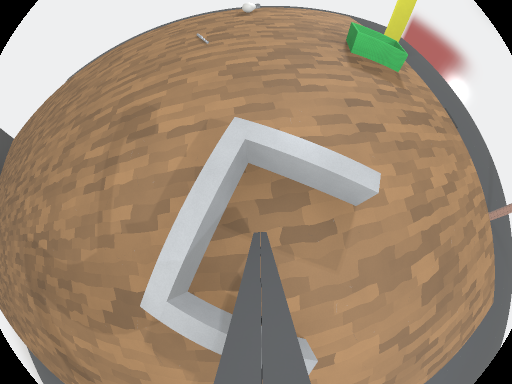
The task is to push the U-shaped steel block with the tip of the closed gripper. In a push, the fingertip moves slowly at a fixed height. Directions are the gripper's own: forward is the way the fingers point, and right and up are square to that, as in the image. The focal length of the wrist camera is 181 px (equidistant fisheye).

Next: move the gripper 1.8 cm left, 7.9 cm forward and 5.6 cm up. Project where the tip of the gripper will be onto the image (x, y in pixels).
(235, 112)

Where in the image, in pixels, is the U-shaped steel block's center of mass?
(244, 237)

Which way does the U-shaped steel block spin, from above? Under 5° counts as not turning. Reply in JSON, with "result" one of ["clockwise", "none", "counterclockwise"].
{"result": "counterclockwise"}
